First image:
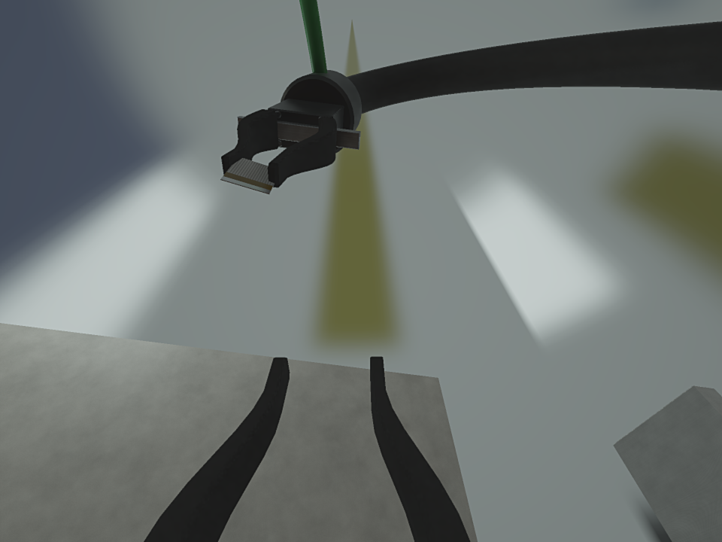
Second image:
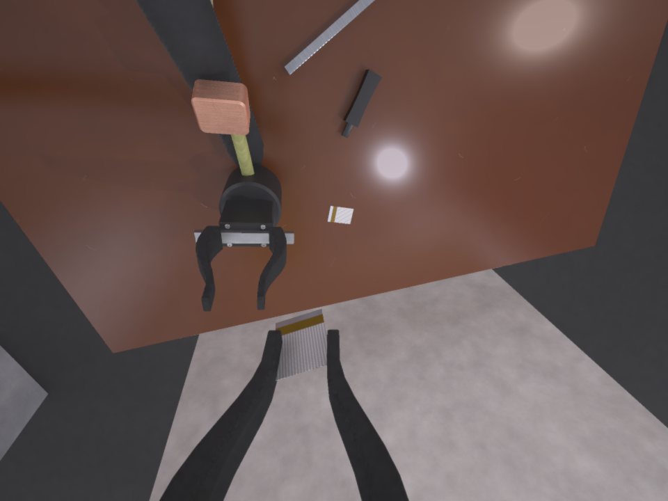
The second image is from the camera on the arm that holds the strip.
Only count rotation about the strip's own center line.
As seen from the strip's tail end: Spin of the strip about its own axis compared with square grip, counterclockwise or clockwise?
counterclockwise

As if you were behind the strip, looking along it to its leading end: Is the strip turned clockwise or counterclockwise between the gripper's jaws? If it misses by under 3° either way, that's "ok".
counterclockwise

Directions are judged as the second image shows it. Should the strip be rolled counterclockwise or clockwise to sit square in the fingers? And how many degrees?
clockwise, 14°
